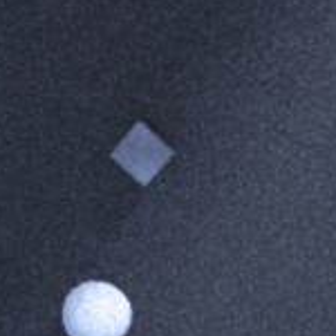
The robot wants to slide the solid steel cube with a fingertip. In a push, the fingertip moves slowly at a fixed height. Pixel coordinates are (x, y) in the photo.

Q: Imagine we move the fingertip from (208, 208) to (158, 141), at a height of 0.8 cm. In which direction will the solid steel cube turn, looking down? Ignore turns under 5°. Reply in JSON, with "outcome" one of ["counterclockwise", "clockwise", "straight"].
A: {"outcome": "counterclockwise"}
